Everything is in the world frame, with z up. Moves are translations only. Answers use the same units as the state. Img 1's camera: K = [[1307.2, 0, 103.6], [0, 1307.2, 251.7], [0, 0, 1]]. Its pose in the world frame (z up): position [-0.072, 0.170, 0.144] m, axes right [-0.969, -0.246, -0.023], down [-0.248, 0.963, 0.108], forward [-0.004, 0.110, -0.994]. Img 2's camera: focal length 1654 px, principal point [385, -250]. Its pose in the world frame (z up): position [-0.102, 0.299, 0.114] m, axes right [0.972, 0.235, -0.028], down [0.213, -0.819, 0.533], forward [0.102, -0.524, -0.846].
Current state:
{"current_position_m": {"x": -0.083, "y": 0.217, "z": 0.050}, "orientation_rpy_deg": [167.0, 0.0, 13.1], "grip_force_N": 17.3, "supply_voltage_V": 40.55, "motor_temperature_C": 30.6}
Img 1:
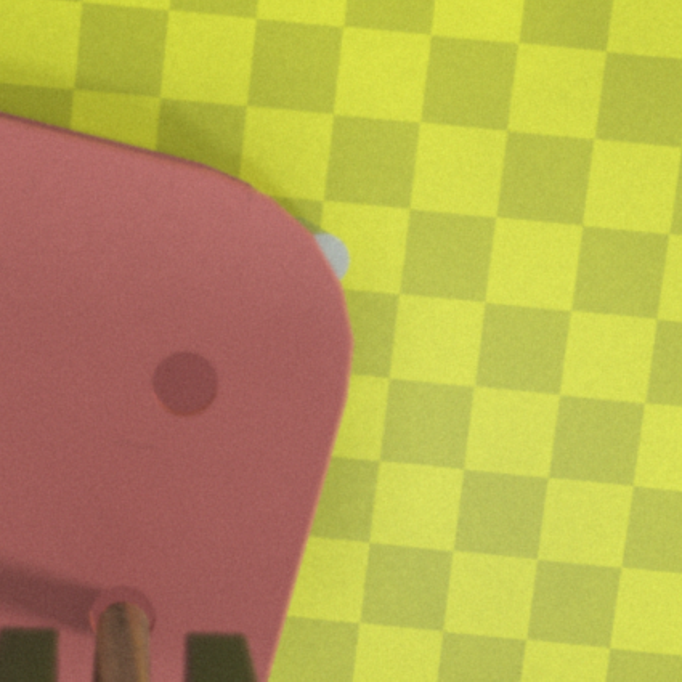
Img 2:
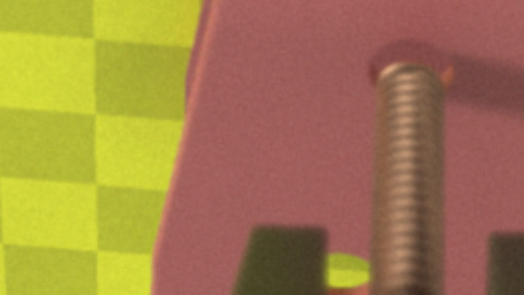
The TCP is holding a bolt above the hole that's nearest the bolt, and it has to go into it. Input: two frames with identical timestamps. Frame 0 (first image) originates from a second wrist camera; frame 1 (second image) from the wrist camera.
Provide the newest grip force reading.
17.3 N
